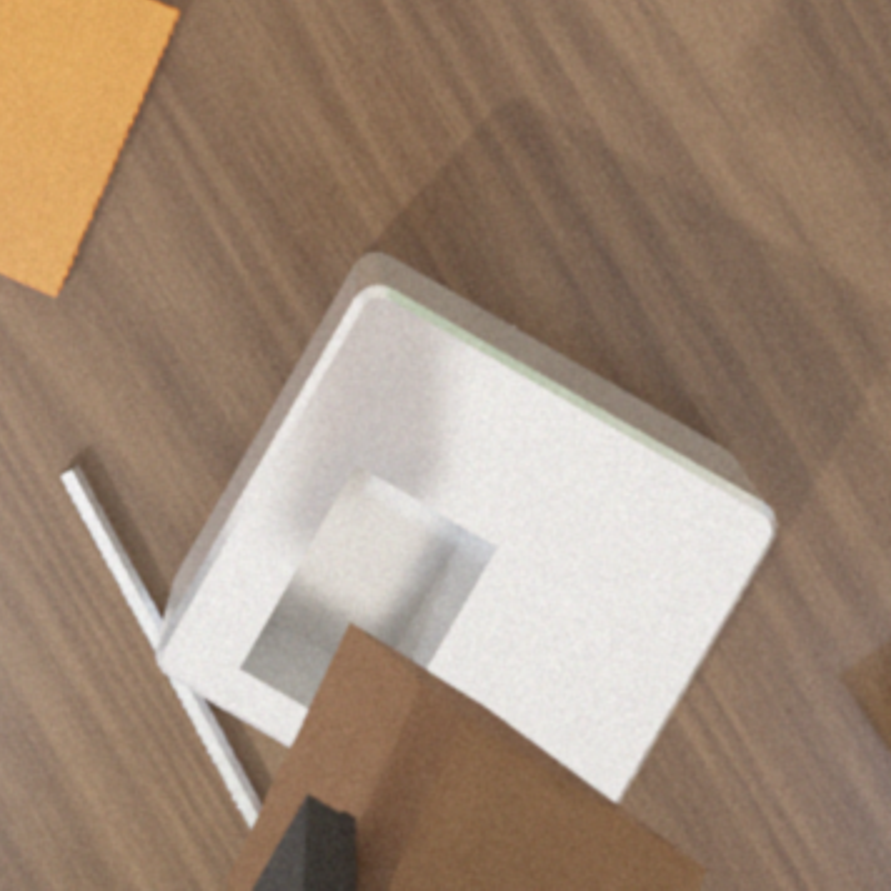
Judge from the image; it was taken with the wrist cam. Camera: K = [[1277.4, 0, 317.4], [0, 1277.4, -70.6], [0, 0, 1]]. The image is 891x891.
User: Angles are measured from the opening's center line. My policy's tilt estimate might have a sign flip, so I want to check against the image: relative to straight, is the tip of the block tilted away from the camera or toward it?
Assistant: The tip is tilted away from the camera.
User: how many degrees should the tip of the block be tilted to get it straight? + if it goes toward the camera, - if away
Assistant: +24°
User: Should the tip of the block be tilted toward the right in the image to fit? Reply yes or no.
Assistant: yes
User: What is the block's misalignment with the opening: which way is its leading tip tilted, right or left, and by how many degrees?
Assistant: Left, 6 degrees
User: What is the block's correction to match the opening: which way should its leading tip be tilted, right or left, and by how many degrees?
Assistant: Right, 6 degrees
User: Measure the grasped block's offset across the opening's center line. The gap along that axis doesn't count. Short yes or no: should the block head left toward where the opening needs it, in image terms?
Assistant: No
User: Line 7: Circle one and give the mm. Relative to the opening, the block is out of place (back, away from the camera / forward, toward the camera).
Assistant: Back, away from the camera, 2.4 mm
